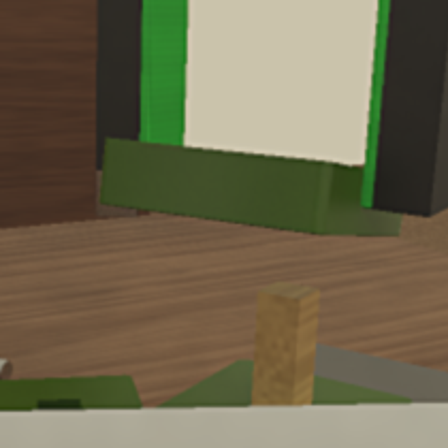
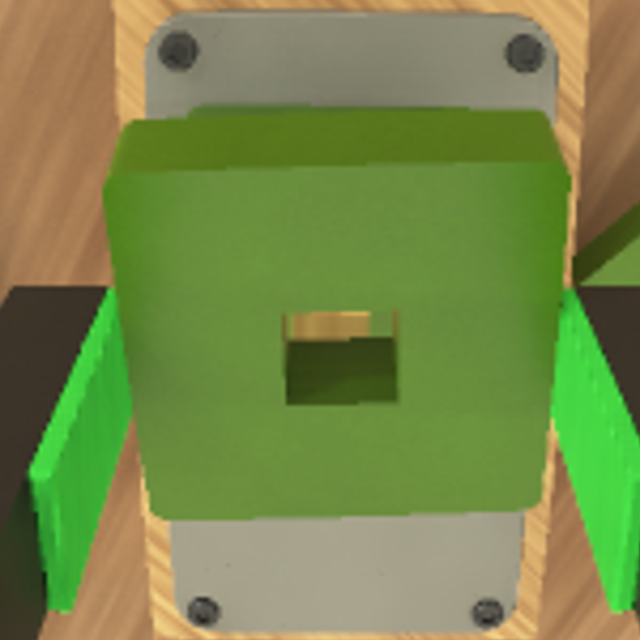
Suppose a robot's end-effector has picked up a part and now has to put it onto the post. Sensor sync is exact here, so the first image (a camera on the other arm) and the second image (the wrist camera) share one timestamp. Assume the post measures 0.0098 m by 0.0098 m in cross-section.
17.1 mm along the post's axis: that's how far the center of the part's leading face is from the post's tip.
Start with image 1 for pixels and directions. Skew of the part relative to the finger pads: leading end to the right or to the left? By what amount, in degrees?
right, 1°

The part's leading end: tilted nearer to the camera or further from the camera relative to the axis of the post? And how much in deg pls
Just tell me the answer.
nearer, 10°

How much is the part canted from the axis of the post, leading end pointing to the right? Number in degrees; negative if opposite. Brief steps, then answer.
Leading end at (255, 221)
10 mm back along its center line: (262, 169)
If it were straight, that would be at (258, 170)
The difference has a component of 3.6 px to the right
At about 5.21 px/mm, that's 3.6 / 5.21 = 0.7 mm
Its tail end leans asin(0.7 / 10) = 4° that way, so its leading end points to the left
=> -4

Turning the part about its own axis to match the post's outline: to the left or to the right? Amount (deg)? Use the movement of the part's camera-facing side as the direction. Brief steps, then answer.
Across its leading end, its midline runs from (157, 207) to (365, 236)
Matched to the post, that would run from (159, 207) to (364, 236)
So it's rolled about 2° to the right
=> left, 2°

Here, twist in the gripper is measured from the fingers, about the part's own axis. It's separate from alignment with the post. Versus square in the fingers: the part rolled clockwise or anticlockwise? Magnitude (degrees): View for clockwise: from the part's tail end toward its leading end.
anticlockwise, 1°

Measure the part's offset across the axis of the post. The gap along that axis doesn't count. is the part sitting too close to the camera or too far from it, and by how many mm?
too close to the camera, 12.8 mm

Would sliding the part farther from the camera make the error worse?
No
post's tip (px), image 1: (289, 290)
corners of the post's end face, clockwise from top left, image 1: (257, 291), (279, 281), (320, 288), (300, 299)
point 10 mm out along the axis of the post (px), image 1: (292, 244)
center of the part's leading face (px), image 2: (339, 294)
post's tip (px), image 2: (330, 349)
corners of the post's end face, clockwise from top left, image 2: (292, 314), (369, 314), (368, 383), (293, 383)
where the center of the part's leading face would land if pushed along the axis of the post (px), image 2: (339, 241)
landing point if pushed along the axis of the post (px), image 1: (251, 305)
